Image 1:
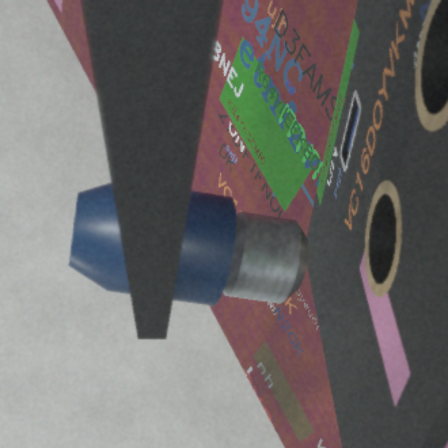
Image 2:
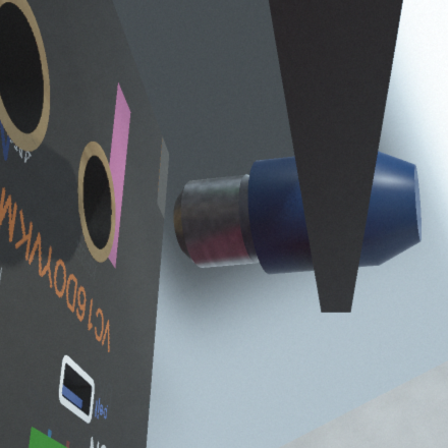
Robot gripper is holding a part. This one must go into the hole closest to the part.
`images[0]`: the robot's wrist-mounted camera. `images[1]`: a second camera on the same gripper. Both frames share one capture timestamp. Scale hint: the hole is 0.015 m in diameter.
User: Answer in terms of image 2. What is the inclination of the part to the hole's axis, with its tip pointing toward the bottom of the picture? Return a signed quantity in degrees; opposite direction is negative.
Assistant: 5

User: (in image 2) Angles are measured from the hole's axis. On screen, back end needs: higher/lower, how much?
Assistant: Lower, 5°

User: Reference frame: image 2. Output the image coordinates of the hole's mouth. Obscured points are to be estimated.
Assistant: [98, 202]

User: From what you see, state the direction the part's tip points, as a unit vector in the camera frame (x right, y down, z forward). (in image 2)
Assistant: [-0.98, 0.06, 0.18]

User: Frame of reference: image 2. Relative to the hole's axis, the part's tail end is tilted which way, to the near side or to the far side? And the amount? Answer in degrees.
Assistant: near side, 10°

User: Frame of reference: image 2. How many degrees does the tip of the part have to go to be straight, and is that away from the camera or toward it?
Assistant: 10°, toward the camera

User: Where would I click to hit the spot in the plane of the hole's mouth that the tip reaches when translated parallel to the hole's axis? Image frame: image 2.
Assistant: [108, 225]

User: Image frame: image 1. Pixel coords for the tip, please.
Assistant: [297, 263]

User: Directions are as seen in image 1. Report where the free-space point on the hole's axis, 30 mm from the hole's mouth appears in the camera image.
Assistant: [203, 239]

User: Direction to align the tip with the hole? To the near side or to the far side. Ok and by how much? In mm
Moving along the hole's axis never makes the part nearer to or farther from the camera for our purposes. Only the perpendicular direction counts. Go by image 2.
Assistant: near side, 4.9 mm

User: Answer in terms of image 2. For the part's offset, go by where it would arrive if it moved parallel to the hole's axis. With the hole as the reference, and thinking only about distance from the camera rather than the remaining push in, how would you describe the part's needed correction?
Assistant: Closer to the camera

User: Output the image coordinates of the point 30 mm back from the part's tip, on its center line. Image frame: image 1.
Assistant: [129, 238]

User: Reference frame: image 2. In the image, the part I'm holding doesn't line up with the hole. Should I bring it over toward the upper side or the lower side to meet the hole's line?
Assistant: upper

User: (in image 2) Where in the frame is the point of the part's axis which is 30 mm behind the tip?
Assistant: [359, 209]

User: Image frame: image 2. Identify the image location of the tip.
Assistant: [185, 225]

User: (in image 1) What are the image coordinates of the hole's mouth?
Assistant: [381, 239]

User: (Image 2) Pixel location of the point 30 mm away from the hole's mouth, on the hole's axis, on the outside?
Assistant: [282, 202]

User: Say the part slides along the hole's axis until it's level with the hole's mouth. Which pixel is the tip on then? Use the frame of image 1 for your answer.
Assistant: [372, 263]

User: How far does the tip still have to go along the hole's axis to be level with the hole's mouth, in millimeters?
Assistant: 13.1 mm
